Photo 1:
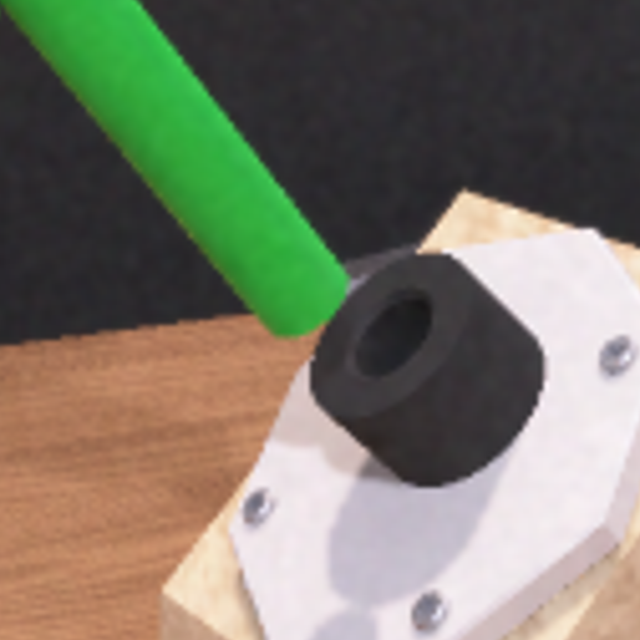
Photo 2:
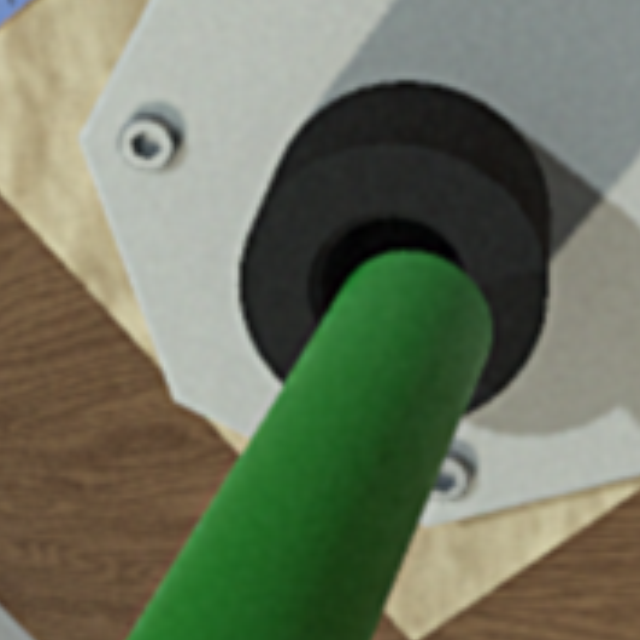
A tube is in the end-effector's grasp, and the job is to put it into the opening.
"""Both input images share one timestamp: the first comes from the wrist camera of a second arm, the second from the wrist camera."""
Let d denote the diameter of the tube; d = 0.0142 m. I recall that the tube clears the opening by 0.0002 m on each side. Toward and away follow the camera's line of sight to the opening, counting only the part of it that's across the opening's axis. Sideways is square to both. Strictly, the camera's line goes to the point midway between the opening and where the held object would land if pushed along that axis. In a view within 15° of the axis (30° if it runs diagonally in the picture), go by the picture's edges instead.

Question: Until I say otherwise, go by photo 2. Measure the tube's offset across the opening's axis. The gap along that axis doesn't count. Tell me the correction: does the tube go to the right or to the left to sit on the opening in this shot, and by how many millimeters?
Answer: To the left, 3 millimeters

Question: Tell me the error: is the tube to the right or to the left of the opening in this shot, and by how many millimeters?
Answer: To the right, 3 millimeters

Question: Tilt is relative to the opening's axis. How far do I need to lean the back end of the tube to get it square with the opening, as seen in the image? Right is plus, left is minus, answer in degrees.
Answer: 8°

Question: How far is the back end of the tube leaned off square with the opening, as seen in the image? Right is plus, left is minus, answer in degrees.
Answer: -8°

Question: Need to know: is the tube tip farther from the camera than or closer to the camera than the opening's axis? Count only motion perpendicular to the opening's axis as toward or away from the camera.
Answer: Closer
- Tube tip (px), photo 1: [305, 300]
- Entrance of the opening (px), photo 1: [388, 333]
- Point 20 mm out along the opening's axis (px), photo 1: [306, 255]
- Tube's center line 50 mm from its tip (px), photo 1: [116, 62]
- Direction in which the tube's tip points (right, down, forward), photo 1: [0.51, 0.63, 0.59]
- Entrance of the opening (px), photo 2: [393, 290]
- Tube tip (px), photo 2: [413, 325]
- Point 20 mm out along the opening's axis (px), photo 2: [372, 386]
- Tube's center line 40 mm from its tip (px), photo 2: [286, 577]
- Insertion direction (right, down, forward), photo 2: [0.00, -0.30, 0.96]
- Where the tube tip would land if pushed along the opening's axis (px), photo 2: [427, 253]
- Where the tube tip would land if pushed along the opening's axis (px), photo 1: [372, 362]

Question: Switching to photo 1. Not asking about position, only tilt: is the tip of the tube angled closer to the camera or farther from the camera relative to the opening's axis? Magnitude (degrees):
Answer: Farther, 4 degrees
